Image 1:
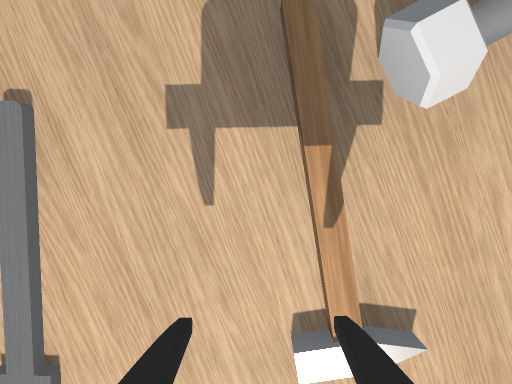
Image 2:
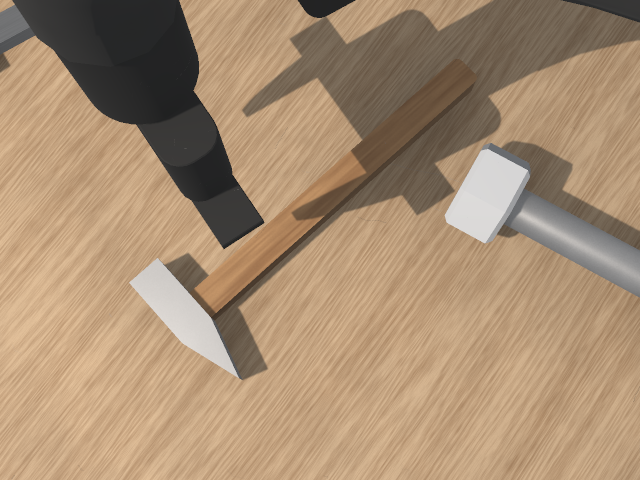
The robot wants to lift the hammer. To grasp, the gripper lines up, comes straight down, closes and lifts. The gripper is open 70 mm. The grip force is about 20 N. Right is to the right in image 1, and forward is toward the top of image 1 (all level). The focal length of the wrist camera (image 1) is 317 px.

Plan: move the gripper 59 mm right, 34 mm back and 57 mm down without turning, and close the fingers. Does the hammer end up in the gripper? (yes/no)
yes

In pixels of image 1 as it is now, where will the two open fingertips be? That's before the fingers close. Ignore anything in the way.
(297, 329) and (401, 328)

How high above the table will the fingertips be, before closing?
10 mm
